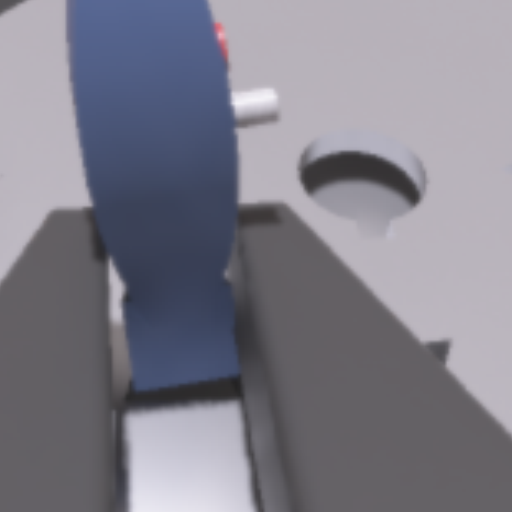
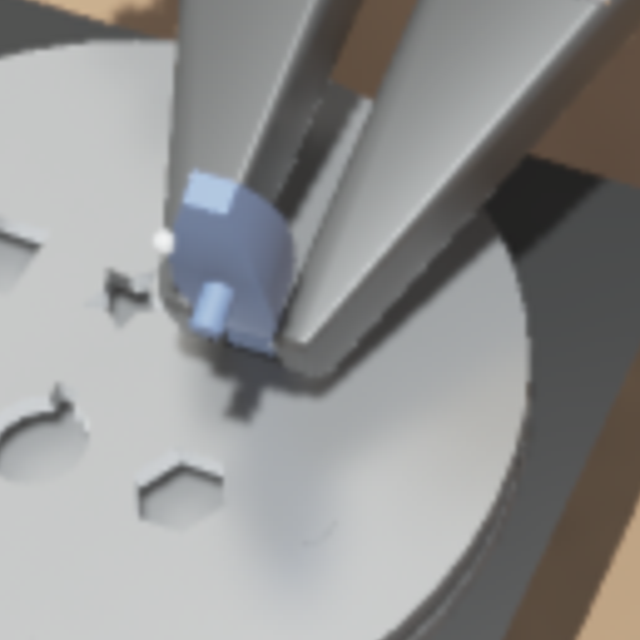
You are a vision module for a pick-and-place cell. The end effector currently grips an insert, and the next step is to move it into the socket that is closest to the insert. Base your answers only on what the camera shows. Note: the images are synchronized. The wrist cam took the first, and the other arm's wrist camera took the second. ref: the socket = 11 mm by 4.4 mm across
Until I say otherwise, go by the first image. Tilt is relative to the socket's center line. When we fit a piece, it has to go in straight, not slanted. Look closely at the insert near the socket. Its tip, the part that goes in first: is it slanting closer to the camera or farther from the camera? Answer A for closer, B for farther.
A

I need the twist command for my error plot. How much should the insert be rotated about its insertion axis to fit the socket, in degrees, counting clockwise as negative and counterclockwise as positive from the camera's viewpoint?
-5.5°

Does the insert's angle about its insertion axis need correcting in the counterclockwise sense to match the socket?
No.

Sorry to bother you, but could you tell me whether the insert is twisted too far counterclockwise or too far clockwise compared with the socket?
Counterclockwise

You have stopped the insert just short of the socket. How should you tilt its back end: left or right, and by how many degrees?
Right, 7.6°

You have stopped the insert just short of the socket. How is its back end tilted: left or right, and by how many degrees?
Left, 7.6°

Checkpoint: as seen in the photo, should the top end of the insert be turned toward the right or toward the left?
right
